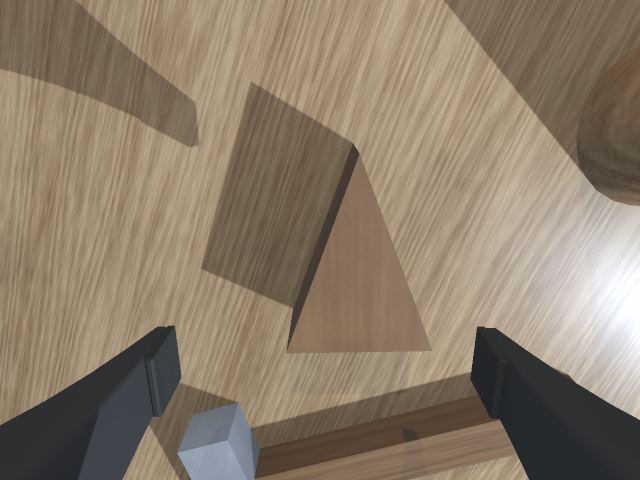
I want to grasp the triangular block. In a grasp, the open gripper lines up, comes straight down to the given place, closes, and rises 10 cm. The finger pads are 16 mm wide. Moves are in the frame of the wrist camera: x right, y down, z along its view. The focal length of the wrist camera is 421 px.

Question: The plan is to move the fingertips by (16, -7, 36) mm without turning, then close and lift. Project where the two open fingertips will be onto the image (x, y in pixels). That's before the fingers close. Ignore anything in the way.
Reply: (258, 304) and (479, 304)

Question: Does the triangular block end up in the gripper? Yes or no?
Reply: No
